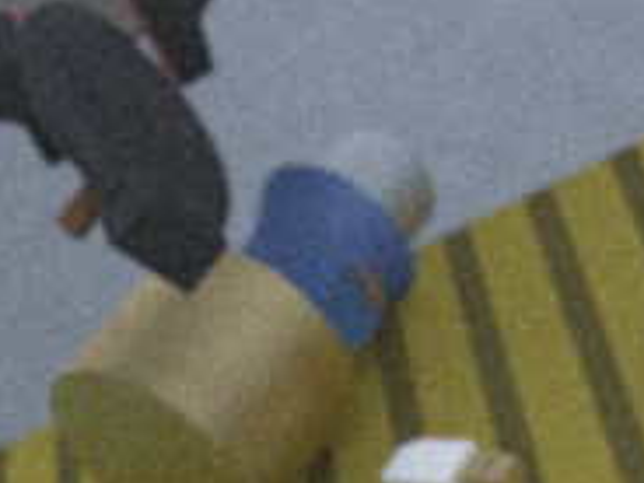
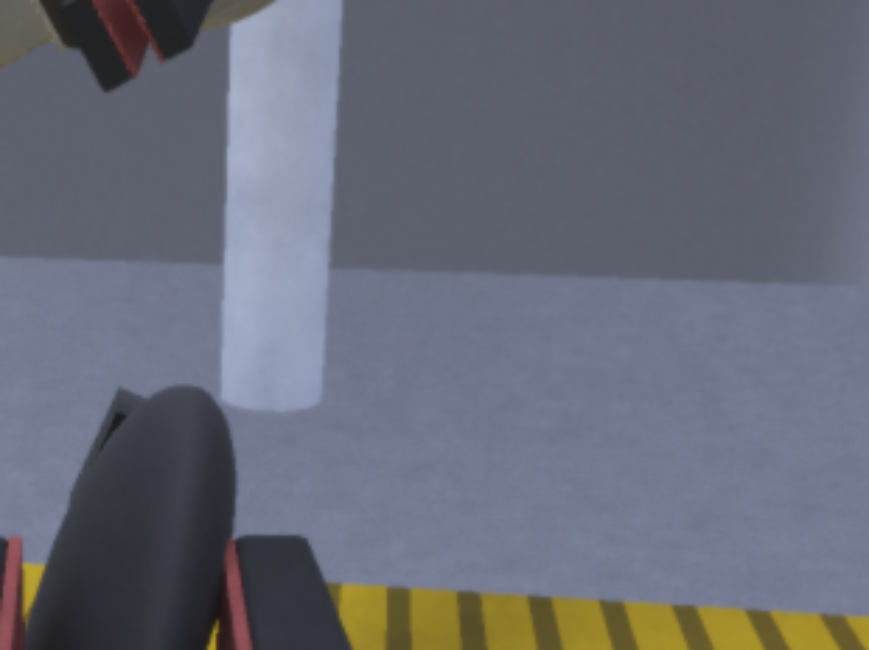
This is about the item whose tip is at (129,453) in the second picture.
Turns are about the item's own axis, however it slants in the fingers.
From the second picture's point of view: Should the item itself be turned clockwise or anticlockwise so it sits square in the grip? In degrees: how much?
24.0 deg anticlockwise
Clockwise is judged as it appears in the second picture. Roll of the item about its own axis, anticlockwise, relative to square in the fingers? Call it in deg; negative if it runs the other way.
-24.0
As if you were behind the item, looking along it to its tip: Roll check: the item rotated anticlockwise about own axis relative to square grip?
no
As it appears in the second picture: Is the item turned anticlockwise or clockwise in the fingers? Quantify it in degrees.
24.0 deg clockwise
